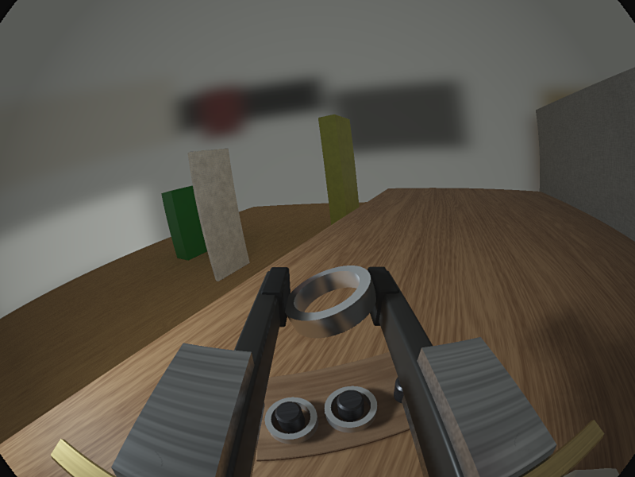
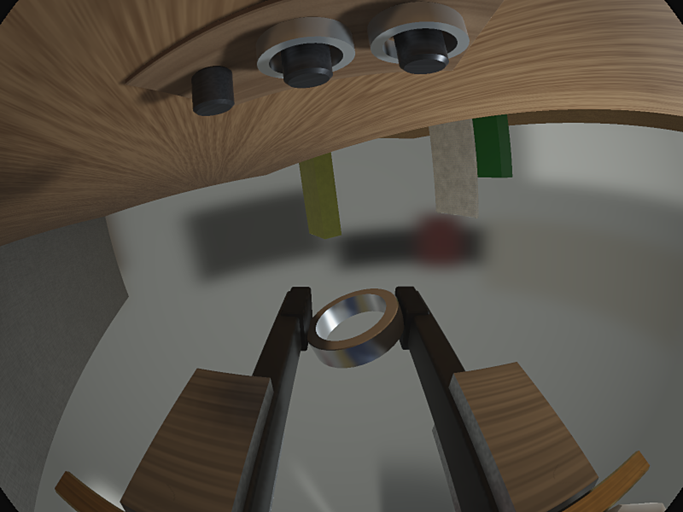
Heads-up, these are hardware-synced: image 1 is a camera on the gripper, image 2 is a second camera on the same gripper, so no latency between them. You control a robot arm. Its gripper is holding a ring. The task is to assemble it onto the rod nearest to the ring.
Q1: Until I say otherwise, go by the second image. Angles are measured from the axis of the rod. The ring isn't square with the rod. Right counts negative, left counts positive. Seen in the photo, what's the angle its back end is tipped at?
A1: -15°
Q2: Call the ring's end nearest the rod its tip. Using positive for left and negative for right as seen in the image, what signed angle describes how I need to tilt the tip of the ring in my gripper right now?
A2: -15°
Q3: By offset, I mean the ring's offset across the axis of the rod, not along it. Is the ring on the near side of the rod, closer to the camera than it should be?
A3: Yes
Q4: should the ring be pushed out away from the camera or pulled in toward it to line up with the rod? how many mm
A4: pushed out away from the camera, 12 mm
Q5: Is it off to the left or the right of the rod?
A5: right
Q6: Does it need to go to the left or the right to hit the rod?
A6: left
